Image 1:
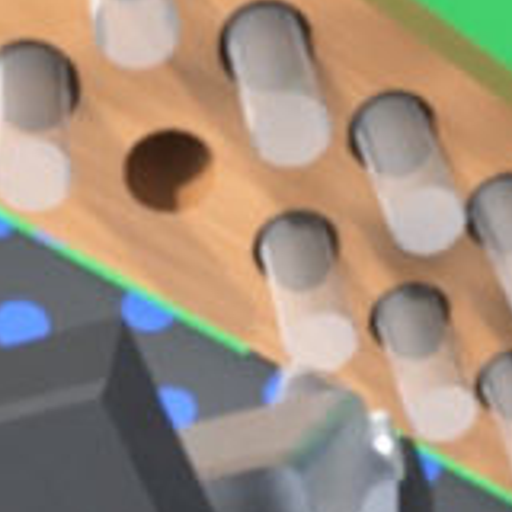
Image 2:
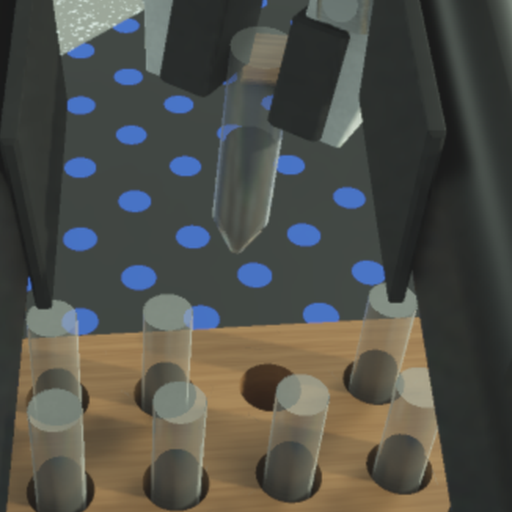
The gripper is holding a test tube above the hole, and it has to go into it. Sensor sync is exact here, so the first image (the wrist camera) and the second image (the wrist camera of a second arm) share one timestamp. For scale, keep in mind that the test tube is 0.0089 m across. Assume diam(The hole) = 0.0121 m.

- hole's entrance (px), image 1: [170, 171]
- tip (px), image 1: [296, 370]
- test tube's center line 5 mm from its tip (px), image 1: [306, 393]
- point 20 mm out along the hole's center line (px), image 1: [182, 252]
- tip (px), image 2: [236, 248]
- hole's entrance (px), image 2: [270, 387]
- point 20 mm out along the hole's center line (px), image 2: [280, 316]
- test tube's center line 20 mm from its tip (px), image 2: [247, 160]
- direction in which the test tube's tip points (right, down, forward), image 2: [-0.05, 0.63, 0.77]
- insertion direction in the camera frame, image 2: [-0.04, 0.71, 0.70]
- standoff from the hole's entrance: 41 mm
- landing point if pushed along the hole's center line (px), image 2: [221, 407]
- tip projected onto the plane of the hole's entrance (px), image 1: [253, 187]

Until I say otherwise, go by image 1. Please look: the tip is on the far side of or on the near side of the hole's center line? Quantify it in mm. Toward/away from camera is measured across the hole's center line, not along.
4 mm to the far side

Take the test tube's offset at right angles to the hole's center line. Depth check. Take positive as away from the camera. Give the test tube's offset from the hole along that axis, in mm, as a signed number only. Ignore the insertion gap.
+4

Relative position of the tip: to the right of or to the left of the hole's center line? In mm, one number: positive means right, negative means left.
10

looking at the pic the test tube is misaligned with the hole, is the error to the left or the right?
to the right

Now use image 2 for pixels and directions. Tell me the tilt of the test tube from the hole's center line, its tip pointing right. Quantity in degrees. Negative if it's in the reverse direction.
-2

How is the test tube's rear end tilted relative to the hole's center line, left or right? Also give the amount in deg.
2° right
